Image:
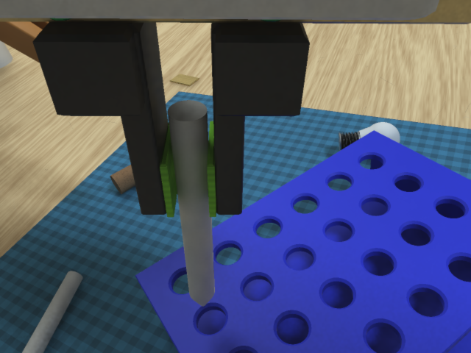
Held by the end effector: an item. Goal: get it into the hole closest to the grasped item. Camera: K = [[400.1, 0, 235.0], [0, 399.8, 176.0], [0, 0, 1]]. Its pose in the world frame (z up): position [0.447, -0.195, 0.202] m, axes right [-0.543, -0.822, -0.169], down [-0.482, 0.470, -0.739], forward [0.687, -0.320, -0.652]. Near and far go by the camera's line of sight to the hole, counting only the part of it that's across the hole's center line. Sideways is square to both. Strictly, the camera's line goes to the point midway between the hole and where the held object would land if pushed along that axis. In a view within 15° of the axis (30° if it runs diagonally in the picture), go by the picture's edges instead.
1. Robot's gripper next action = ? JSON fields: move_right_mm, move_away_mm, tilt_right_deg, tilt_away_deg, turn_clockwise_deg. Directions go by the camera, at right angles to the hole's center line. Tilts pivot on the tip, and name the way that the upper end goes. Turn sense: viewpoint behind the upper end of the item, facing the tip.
{"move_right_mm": 0.4, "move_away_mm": 0.8, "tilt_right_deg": -9, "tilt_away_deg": 4, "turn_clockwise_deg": 0}
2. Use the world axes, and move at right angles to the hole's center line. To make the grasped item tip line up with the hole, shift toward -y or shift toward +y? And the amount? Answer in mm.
-y, 0.5 mm
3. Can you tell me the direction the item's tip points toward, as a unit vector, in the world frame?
[0.10, 0.15, -0.98]
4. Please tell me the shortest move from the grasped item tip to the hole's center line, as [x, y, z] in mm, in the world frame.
[0.7, -0.5, 0.0]
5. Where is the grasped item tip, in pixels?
[203, 303]
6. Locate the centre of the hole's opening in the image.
[210, 318]
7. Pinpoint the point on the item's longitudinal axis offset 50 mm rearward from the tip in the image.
[196, 216]
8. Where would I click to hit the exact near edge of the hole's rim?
[215, 331]
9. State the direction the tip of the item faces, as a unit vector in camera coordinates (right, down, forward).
[-0.01, 0.75, 0.66]
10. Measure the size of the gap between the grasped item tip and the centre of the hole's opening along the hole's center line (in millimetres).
13.4 mm
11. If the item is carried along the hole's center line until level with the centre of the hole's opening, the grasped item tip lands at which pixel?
[210, 320]
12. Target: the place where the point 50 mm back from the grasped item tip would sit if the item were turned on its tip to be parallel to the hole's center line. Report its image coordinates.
[167, 217]
